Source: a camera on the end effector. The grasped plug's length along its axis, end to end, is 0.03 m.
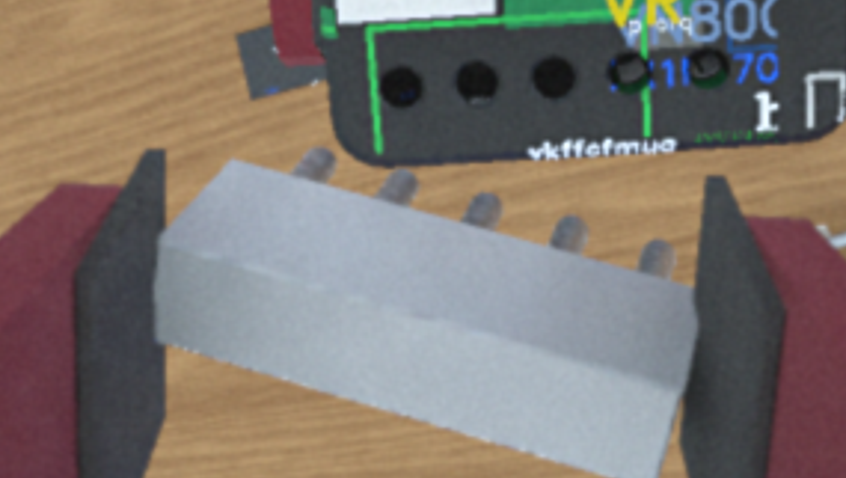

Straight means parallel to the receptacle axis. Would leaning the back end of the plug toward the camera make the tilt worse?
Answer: No
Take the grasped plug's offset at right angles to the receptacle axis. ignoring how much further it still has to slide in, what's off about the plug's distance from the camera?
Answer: it's too far
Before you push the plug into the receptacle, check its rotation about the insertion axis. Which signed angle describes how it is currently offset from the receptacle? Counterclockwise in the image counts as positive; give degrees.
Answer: -15°
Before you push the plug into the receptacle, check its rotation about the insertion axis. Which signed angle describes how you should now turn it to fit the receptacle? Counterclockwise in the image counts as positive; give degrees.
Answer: +15°
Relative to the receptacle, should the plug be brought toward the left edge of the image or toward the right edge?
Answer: It should be brought toward the right edge.
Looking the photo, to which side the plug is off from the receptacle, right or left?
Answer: Left
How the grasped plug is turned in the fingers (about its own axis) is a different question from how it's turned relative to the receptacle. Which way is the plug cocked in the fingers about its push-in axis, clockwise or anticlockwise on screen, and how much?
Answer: clockwise, 8°
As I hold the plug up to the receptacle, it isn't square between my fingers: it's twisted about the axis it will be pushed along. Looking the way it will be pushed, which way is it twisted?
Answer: Clockwise
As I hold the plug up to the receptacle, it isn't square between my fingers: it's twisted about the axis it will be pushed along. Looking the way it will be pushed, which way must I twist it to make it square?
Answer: Counterclockwise
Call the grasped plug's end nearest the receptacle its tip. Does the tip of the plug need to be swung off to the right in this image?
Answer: No.
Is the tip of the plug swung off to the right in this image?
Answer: Yes.
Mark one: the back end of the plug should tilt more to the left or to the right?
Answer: right
